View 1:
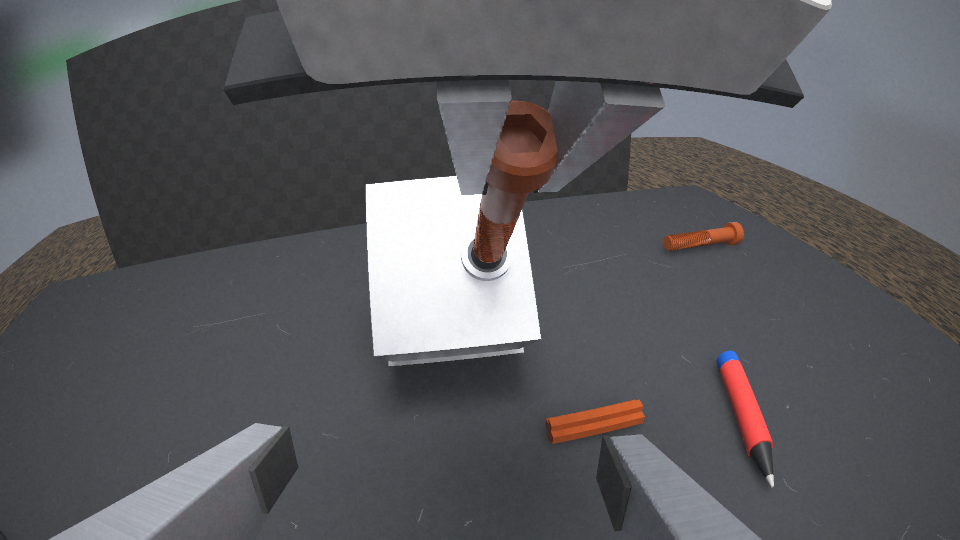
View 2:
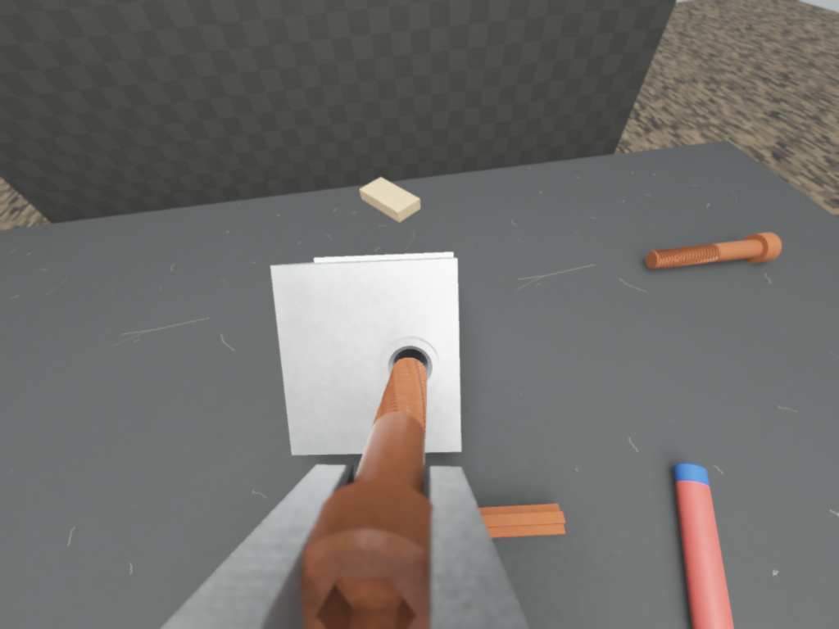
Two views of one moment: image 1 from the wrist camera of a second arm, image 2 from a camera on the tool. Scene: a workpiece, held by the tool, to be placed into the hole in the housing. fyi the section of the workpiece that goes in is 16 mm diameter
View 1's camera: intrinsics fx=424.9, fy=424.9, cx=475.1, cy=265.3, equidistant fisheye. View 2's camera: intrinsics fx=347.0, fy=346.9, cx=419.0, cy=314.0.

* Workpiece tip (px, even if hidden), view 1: x=488, y=248
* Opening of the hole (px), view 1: x=487, y=253
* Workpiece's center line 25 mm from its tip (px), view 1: x=493, y=230
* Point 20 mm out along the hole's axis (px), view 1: x=490, y=240
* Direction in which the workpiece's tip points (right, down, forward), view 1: [-0.06, 0.27, 0.96]
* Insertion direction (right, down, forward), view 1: [-0.06, 0.26, 0.96]
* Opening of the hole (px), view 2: x=410, y=367
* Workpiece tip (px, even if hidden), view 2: x=409, y=374
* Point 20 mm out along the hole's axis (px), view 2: x=407, y=383
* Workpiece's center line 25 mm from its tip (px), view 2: x=404, y=397
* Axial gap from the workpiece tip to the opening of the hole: 9.1 mm
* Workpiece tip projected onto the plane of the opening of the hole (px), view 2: x=410, y=367
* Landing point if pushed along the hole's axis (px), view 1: x=487, y=253

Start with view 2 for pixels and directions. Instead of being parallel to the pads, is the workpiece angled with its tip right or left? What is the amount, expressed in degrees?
0 degrees

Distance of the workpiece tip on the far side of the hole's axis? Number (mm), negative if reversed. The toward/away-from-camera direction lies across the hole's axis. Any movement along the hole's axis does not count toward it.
0.2

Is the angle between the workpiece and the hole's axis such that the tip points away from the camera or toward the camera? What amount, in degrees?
0 degrees

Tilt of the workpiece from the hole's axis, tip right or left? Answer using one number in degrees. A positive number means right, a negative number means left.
0

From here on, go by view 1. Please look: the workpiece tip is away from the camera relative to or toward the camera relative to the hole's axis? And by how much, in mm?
0.2 mm toward
